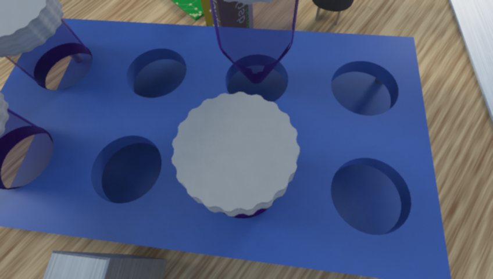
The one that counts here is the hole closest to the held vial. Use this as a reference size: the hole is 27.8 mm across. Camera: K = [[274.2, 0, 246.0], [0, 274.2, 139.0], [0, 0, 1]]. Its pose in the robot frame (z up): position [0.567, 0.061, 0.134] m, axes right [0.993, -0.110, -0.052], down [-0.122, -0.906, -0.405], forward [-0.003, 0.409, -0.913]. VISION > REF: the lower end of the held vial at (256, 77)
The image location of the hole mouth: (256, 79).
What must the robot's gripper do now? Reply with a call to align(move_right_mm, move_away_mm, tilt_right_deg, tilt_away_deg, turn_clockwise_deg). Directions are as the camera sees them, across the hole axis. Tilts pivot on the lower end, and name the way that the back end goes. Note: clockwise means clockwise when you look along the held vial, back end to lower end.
align(0.0, 0.1, 0, 0, 0)
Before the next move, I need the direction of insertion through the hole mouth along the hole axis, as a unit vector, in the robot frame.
[0.00, 0.00, -1.00]
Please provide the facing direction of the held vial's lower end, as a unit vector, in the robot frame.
[0.00, 0.01, -1.00]
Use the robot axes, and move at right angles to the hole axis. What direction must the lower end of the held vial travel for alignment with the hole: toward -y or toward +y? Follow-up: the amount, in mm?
+y, 0.1 mm
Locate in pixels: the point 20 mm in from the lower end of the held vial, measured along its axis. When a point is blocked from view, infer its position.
(255, 44)
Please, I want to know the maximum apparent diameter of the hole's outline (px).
63 px
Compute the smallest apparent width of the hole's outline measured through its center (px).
52 px
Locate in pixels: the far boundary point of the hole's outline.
(255, 54)
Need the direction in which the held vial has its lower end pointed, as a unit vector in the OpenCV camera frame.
[0.05, 0.40, 0.92]
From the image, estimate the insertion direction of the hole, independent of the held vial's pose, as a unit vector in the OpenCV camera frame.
[0.05, 0.41, 0.91]
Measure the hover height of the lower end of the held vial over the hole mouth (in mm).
1.5 mm
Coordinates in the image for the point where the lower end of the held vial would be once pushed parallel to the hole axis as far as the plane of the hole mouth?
(256, 79)
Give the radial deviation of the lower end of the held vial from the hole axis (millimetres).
0.1 mm
